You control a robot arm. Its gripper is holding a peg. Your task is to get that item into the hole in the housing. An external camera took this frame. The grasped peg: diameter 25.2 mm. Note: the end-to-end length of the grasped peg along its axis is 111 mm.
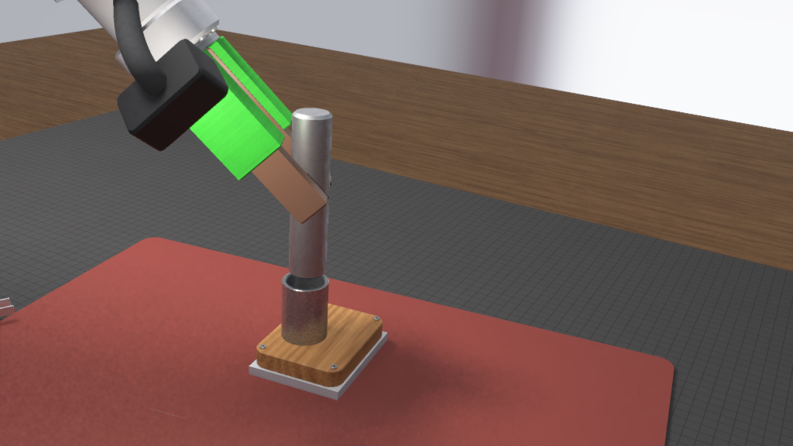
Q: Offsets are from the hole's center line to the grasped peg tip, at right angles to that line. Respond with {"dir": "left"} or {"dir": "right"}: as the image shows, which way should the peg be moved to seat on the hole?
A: {"dir": "left"}
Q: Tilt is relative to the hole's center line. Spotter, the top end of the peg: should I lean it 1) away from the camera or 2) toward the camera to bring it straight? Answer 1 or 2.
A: 2
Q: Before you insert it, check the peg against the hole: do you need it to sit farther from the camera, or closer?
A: Closer
